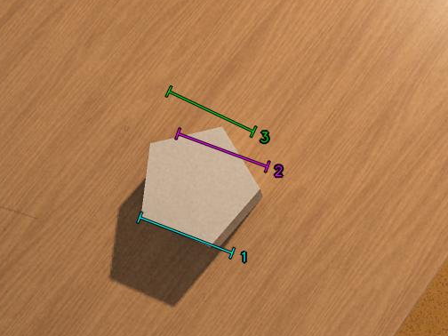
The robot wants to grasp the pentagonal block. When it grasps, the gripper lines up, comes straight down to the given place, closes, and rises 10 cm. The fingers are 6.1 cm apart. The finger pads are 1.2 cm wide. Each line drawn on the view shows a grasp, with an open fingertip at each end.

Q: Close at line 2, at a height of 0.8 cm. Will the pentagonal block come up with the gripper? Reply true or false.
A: false
